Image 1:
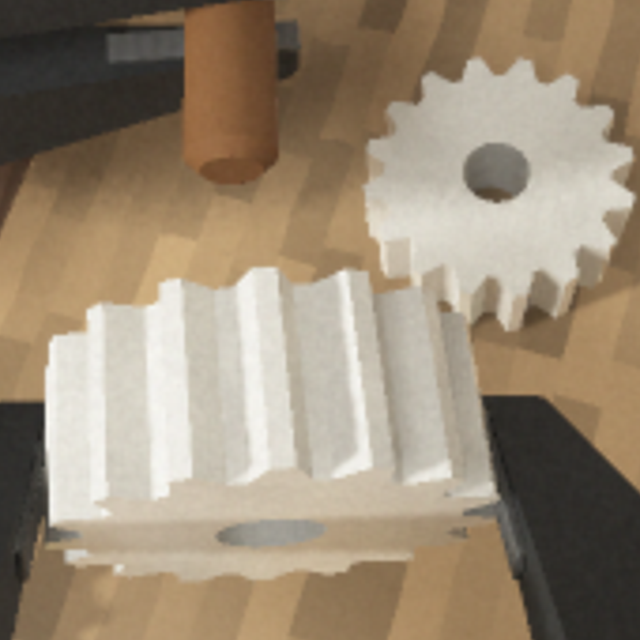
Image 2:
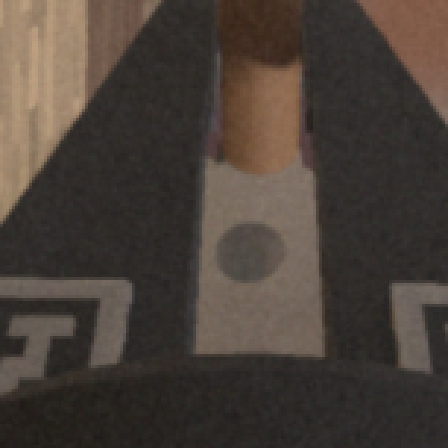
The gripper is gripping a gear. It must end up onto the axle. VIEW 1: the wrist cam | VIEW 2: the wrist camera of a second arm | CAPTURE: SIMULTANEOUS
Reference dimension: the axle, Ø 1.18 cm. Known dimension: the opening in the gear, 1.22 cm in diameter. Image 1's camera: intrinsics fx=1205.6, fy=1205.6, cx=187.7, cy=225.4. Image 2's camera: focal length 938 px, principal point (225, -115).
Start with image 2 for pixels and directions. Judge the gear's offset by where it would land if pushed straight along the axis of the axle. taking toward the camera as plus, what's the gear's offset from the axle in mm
-2.6 mm
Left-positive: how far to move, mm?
-1.6 mm
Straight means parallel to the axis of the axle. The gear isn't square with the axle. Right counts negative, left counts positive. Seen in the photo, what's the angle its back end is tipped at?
-5°
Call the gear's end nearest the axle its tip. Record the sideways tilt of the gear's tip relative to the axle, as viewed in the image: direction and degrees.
Left, 5°
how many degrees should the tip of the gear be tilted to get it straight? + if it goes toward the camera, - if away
-4°
